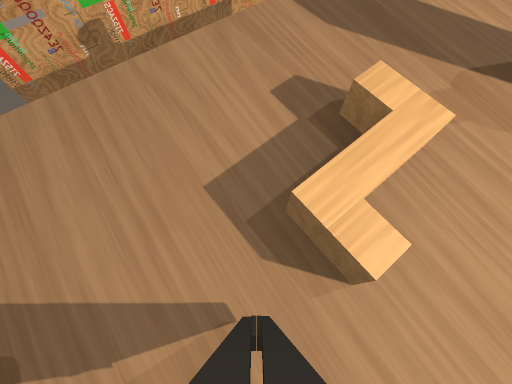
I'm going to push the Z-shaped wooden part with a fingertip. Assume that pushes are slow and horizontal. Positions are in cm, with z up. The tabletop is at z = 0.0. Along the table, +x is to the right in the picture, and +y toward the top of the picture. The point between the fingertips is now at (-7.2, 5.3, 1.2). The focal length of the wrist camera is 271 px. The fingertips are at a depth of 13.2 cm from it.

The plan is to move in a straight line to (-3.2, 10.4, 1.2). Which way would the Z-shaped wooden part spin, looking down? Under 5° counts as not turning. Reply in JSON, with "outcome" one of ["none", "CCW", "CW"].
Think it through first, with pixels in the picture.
The push goes from (256, 322) to (327, 221).
In the picture, it goes mostly up.
The center of mass is at (367, 165). Projected to the push's height, it's at (364, 168).
The push's line passes through the center of mass.
Pushing up, through the center of mass, slides it with almost no turn.
Answer: {"outcome": "none"}
